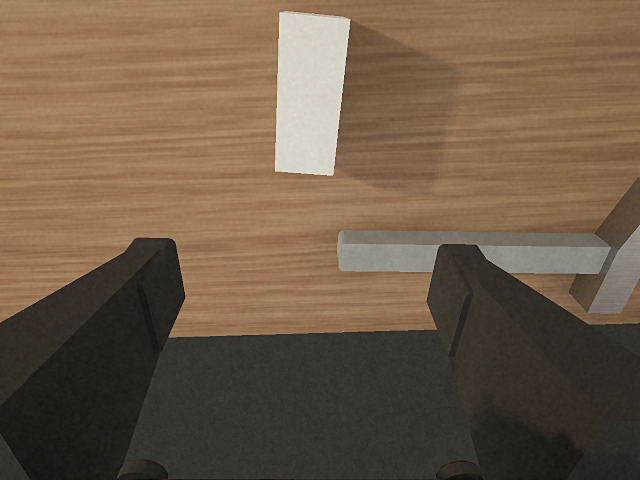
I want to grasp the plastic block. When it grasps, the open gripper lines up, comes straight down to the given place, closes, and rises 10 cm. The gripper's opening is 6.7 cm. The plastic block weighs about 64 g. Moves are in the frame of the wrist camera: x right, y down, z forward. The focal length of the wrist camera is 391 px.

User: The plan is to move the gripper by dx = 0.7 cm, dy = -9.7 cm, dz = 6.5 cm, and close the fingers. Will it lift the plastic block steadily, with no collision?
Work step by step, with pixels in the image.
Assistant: Open fingertips: [251, 33] and [405, 39]
Their height above the table: 2.1 cm
Way in: clear.
The fingers overlap it by 2.1 cm from their tips.
Width at the pads: 2.9 cm
Once gripped, the pads press on it head-on.
Weight: about 64 g
Center of mass: [309, 92], 2.6 cm horizontally from the middle of where it's gripped
The pads can hold that.
Answer: Yes.
